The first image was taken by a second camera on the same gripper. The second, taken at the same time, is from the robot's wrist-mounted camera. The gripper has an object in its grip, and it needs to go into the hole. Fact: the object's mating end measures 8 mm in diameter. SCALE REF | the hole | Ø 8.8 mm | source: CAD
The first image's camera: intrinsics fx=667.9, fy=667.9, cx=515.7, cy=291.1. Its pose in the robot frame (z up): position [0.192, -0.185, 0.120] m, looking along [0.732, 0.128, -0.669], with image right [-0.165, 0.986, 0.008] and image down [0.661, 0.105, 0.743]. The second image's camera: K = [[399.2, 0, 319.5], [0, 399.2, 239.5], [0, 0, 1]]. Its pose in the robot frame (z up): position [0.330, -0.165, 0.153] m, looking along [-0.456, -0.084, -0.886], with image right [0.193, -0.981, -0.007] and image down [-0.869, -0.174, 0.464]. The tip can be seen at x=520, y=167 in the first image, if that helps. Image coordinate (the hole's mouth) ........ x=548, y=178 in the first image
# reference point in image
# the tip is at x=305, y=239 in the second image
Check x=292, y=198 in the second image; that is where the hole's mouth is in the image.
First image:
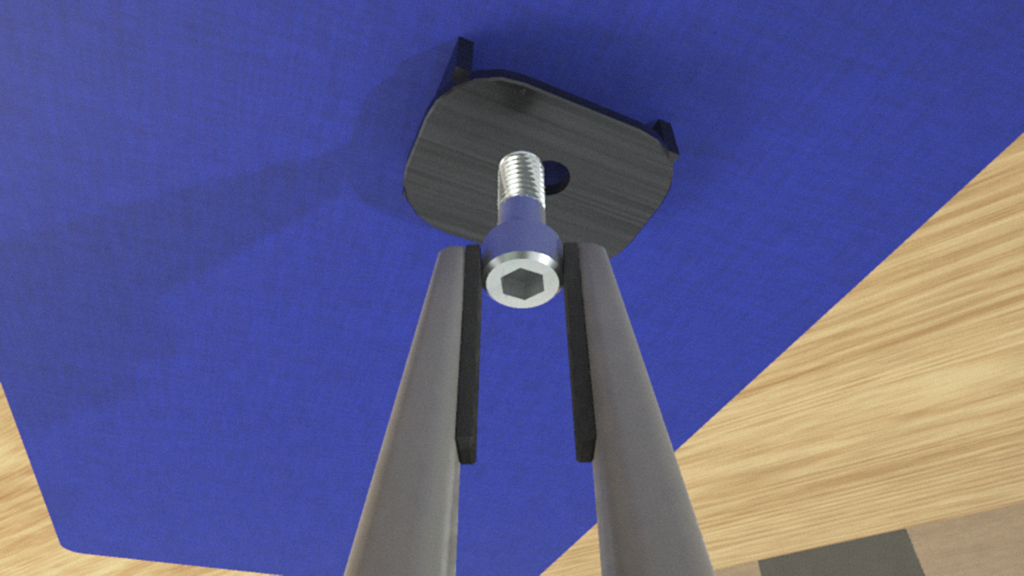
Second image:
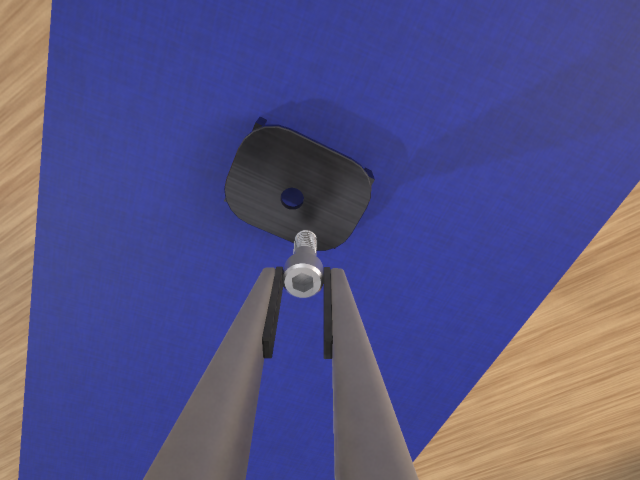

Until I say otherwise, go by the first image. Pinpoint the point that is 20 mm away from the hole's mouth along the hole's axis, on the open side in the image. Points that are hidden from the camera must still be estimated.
x=552, y=248
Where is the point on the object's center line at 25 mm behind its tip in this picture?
x=522, y=270
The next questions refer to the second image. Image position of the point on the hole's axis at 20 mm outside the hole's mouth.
x=287, y=221
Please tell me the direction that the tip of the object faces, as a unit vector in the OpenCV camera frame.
[0.00, -0.46, 0.89]
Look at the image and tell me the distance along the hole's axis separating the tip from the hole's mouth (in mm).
11.0 mm
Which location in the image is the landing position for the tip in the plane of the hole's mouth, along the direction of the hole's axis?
x=307, y=226
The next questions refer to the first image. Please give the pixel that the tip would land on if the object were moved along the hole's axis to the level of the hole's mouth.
x=520, y=131
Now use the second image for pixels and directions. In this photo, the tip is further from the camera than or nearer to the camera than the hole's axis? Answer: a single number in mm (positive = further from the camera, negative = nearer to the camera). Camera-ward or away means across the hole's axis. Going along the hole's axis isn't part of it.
10.4
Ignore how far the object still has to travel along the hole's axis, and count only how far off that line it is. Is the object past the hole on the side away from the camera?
Yes
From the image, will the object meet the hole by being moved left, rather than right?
Yes
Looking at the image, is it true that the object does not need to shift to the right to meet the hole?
Yes
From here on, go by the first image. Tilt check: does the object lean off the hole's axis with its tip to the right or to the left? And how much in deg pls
Right, 0.2°
